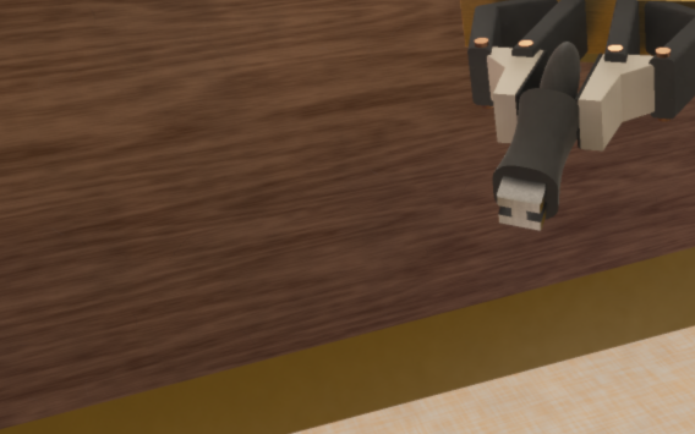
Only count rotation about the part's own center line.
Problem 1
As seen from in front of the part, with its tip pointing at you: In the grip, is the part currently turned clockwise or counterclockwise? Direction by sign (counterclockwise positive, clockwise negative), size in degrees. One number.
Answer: -8
